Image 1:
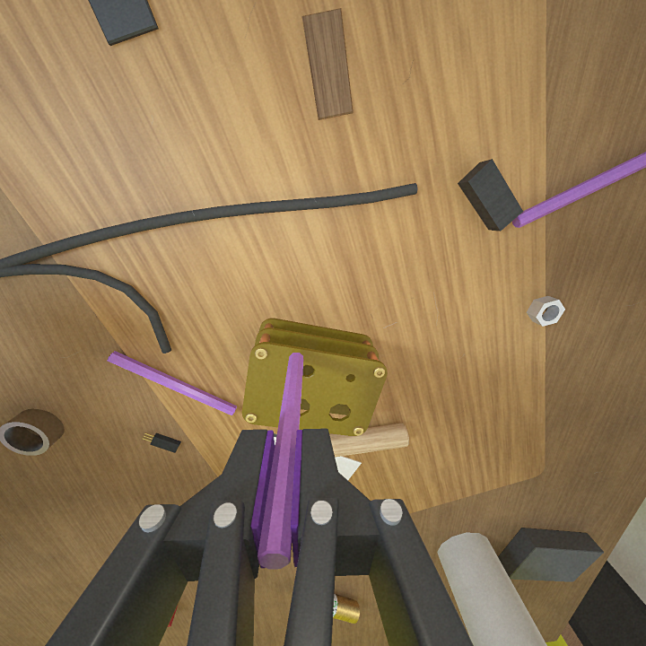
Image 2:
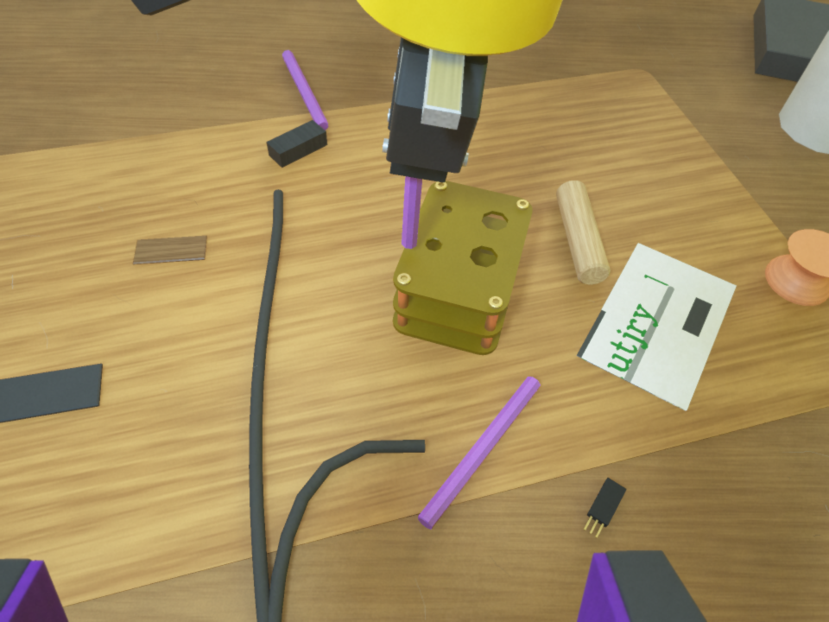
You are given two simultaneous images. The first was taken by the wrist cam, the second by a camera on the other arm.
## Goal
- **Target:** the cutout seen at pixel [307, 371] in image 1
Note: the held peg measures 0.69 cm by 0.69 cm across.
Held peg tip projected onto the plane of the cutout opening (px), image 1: x=296, y=353
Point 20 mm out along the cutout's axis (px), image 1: x=308, y=395
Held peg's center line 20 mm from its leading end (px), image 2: x=411, y=213
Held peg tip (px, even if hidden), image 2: x=409, y=243
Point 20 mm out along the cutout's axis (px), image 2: x=436, y=213
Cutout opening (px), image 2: x=433, y=244

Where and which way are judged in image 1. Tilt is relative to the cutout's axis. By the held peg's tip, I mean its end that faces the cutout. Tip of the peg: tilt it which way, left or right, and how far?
2° to the left

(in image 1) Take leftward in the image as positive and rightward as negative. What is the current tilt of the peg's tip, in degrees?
-2°

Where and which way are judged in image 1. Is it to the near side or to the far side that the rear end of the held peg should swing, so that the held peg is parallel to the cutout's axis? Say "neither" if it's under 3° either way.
neither

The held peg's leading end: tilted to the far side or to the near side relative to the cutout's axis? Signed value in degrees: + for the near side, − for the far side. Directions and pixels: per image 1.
1
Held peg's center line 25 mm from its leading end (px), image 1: x=292, y=390
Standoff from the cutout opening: 5.1 mm
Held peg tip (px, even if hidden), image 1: x=296, y=358

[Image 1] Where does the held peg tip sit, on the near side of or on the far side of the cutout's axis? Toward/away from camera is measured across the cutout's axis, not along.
Near side
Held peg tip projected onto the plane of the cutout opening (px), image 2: x=408, y=250
